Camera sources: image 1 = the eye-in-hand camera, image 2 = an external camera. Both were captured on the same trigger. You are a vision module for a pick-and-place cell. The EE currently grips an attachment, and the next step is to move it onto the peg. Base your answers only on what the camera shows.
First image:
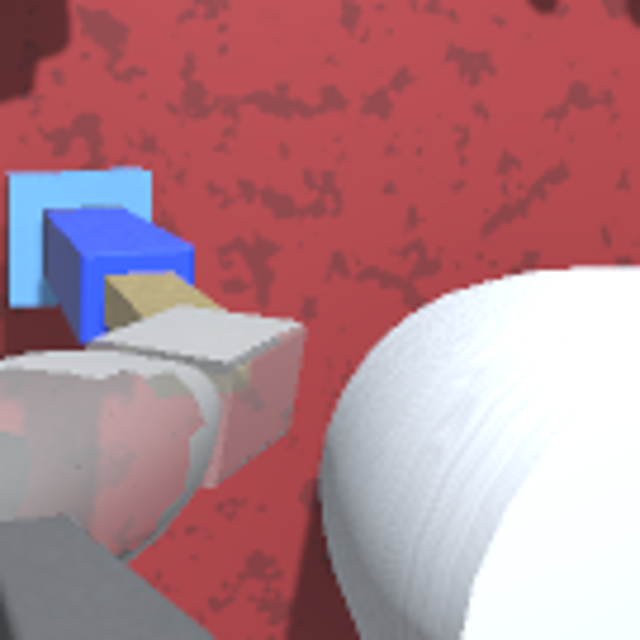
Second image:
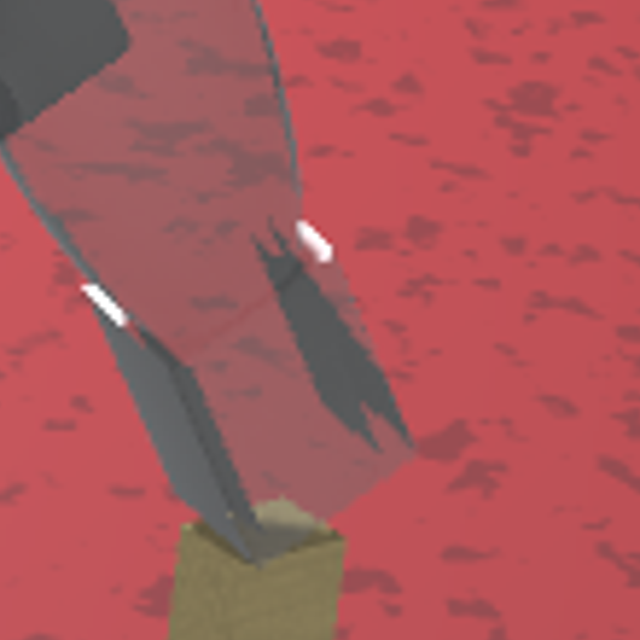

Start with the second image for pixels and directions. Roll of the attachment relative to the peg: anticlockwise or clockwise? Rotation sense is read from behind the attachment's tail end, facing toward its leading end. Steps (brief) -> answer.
Across its leading end, its midline runs from [215, 531] to [374, 415]
Matched to the peg, that would run from [223, 537] to [366, 409]
So it's rolled about 8° clockwise
Final answer: Clockwise

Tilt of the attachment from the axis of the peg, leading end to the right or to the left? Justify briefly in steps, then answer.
Leading end at [295, 473]
30 mm back along its center line: [167, 173]
If it were straight, that would be at [346, 75]
The difference has a component of 164.1 px to the left
At about 14.93 px/mm, that's 164.1 / 14.93 = 11.0 mm
Its tail end leans asin(11.0 / 30) = 22° that way, so its leading end points to the right
Final answer: Right

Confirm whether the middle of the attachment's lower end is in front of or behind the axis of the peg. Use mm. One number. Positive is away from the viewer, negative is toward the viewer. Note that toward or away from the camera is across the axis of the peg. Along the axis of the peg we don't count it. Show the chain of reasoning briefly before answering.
The second image: leading end at [295, 473], peg at [264, 530]
The first image: leading end at [232, 368], peg at [203, 362]
Let g be the gap along the axis, d the offset away from the second image's camera, and s the offset to the right in the second image
s ≈ 1.6 mm
In the second image it looks 4.2 mm out along the axis: 0.9 g + 0.44 d = 4.2
In the first image it looks 1.6 mm across the axis (right is positive): 1.0 d + 0.04 s = 1.6
Solving: g = 3.9 mm, d = 1.5 mm
Final answer: +1.5

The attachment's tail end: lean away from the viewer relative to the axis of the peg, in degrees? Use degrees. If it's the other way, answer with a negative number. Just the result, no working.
-23

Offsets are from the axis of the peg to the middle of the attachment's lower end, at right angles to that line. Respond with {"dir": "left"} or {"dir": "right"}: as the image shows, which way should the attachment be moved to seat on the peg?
{"dir": "left"}

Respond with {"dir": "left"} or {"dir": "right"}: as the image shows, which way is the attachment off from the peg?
{"dir": "right"}
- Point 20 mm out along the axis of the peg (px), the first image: [242, 401]
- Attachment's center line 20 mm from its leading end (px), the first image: [152, 412]
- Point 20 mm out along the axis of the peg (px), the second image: [297, 267]
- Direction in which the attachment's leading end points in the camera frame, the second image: [0.36, 0.76, 0.54]
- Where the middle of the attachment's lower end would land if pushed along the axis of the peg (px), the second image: [288, 524]
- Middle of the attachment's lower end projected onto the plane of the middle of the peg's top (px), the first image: [225, 361]

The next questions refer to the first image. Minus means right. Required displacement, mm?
2.2 mm

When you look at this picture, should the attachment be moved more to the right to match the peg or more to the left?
left

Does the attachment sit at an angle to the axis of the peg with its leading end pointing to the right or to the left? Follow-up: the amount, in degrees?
31° right

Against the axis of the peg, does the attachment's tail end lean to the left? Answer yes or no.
Yes
